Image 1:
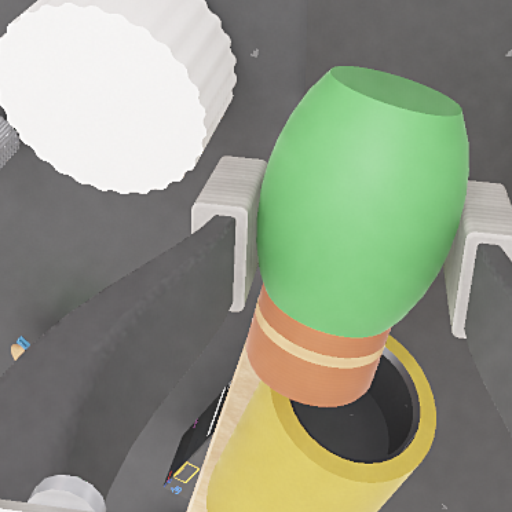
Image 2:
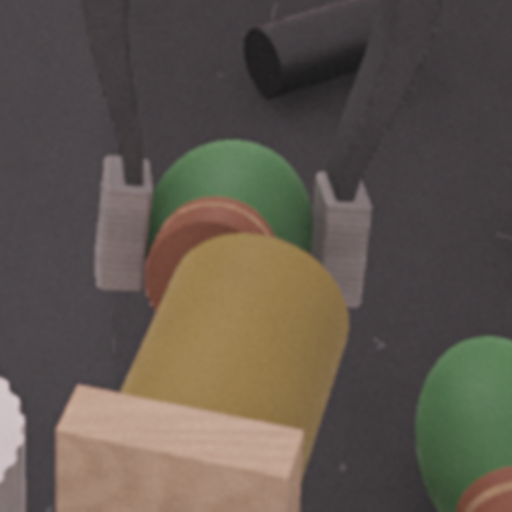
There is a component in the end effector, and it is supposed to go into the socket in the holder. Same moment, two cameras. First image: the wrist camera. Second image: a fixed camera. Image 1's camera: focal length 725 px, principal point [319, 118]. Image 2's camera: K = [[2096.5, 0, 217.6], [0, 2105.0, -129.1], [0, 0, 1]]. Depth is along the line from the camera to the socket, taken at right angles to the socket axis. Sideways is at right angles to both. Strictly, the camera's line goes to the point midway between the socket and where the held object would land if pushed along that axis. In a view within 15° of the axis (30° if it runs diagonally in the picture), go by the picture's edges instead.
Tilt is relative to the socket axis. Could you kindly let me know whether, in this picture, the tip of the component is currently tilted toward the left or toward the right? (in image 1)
The tip is tilted toward the right.
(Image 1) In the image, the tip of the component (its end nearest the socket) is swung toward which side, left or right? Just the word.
right
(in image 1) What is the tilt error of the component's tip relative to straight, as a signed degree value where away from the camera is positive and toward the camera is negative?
-17°
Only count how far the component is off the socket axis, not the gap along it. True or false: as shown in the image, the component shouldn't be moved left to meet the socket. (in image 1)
True
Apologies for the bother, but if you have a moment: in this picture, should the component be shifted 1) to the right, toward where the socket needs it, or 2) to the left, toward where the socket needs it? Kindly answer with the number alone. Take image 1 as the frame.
1
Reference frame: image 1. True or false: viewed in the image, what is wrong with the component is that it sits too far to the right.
False
